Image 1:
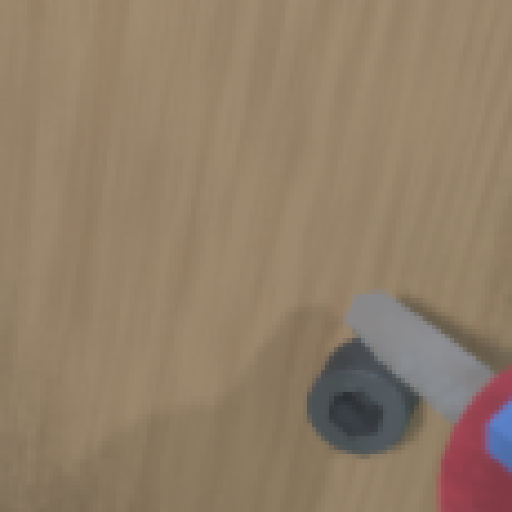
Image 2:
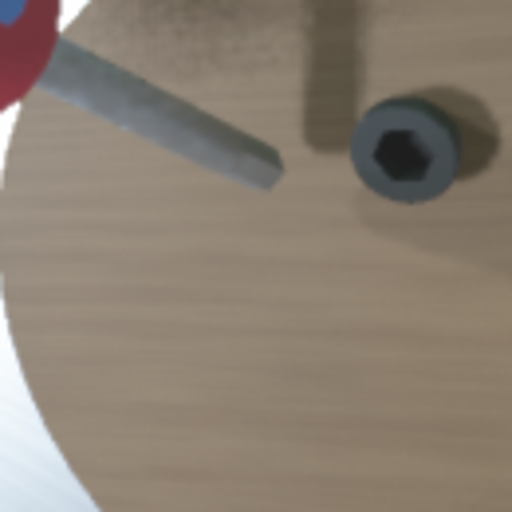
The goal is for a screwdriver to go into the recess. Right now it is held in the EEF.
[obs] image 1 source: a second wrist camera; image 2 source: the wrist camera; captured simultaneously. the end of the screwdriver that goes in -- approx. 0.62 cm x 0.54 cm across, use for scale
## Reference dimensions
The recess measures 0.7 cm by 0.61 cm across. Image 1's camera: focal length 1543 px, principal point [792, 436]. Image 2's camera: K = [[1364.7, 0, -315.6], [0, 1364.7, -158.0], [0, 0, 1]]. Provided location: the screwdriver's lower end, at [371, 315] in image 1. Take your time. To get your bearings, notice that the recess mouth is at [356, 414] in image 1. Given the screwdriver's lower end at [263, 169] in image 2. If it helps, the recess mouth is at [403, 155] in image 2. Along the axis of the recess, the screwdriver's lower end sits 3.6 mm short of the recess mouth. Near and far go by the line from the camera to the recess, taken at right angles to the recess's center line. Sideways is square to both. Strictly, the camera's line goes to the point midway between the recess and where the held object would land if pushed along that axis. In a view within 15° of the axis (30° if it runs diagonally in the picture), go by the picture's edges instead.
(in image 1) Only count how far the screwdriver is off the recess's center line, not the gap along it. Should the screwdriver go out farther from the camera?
Yes
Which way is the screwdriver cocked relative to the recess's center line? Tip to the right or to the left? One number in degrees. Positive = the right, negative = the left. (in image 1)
-21.9
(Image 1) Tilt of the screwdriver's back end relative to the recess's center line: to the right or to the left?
right
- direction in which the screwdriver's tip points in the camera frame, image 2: [0.77, 0.40, 0.50]
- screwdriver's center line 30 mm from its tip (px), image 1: [464, 390]
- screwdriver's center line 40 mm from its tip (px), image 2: [65, 70]
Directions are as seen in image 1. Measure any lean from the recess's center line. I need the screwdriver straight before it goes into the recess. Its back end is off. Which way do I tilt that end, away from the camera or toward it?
Away from the camera.
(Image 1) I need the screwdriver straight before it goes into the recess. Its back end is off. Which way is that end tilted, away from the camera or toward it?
Toward the camera.
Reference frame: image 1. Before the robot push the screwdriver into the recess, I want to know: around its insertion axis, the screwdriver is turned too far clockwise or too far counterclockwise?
Too far clockwise
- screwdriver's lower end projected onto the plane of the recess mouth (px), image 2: [268, 163]
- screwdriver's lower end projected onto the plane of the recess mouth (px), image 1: [379, 301]
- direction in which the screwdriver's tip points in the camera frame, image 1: [-0.52, -0.30, 0.80]
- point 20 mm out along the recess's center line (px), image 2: [387, 190]
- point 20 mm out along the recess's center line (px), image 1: [307, 506]
